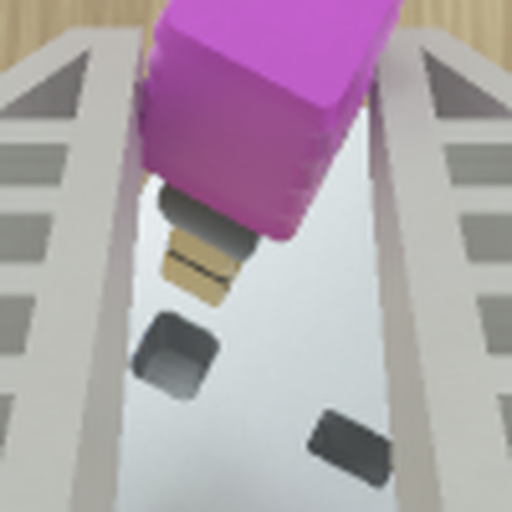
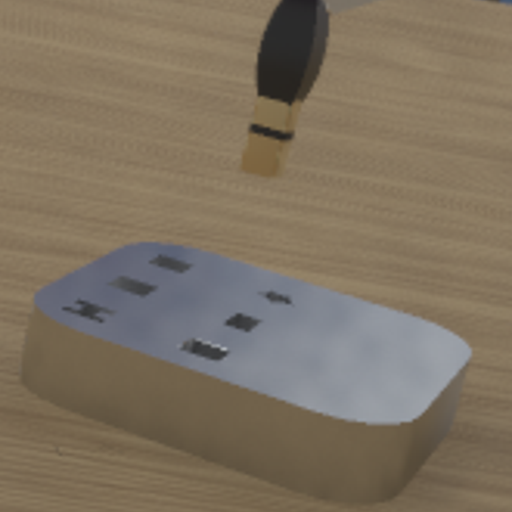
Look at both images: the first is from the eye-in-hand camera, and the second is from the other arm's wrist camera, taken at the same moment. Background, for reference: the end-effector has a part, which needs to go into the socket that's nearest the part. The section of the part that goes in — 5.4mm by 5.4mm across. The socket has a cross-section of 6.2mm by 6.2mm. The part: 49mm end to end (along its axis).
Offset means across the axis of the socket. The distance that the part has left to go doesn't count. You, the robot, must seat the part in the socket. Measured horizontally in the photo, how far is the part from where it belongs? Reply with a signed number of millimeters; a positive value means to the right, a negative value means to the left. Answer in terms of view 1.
+2.0 mm
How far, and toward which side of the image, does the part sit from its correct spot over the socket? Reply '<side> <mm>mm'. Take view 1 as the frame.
right 2.0mm
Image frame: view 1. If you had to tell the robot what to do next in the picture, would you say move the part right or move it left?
I'd say move it left.
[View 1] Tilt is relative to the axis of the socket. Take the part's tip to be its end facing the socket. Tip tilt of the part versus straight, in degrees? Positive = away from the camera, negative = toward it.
+3°
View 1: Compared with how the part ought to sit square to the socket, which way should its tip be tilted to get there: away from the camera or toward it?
Toward it
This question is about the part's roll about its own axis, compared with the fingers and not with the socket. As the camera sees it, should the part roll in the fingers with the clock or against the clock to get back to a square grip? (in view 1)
against the clock
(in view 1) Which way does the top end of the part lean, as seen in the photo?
Right
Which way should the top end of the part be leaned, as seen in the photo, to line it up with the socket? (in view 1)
Left
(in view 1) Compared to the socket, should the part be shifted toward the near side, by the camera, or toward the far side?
Toward the far side, 2.6 mm.
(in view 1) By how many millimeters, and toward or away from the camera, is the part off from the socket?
2.6 mm toward the camera.
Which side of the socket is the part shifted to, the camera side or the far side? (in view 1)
The camera side, 2.6 mm.
